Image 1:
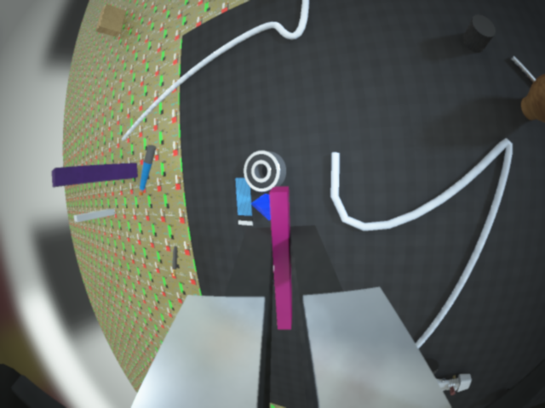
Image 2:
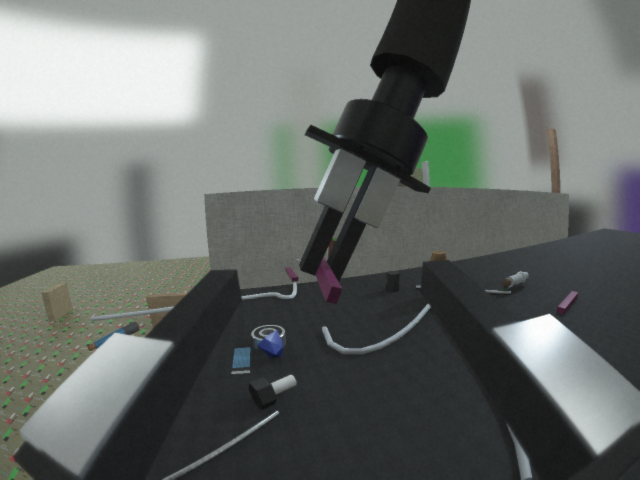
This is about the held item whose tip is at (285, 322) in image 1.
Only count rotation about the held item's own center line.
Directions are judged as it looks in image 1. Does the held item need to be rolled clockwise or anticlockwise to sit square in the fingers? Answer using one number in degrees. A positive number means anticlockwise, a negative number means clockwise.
5.7
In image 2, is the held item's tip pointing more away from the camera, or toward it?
Toward
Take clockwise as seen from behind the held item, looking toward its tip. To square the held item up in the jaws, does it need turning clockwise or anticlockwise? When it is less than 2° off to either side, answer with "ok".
Anticlockwise
